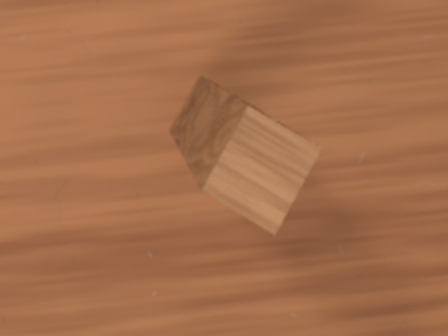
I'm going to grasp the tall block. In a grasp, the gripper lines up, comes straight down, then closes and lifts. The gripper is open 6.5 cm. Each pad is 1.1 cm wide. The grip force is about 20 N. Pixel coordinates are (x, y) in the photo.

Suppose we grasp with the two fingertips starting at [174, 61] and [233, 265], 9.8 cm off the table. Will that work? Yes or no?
No
